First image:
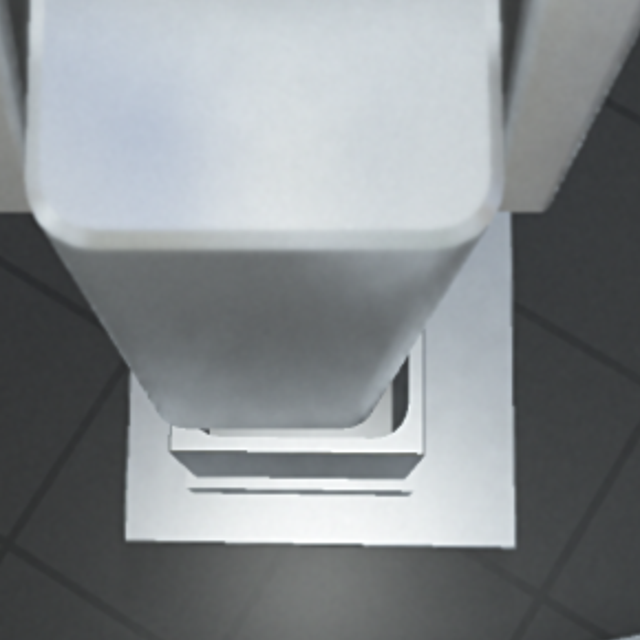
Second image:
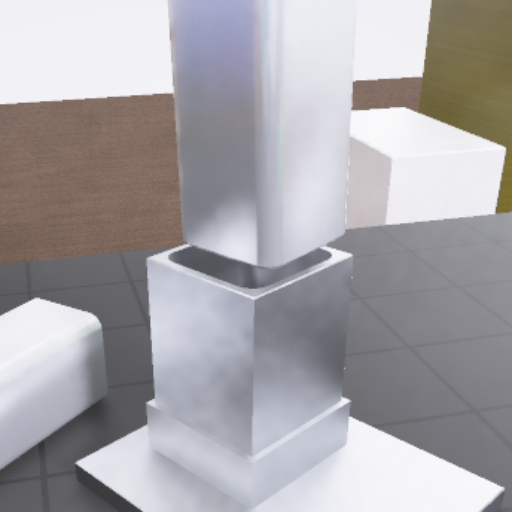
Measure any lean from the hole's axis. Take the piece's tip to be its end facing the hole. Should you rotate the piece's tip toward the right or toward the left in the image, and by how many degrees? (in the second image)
Toward the left, 2°
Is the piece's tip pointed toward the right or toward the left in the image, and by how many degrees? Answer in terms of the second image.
Toward the right, 2°
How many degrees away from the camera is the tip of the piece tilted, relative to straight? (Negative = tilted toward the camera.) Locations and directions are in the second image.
2°
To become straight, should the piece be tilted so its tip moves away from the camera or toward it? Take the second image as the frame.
It should be tilted so its tip moves toward the camera.
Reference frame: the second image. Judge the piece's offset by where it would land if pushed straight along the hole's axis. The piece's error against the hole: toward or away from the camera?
Away
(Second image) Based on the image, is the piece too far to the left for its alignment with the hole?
No
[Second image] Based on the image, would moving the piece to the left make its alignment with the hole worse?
No
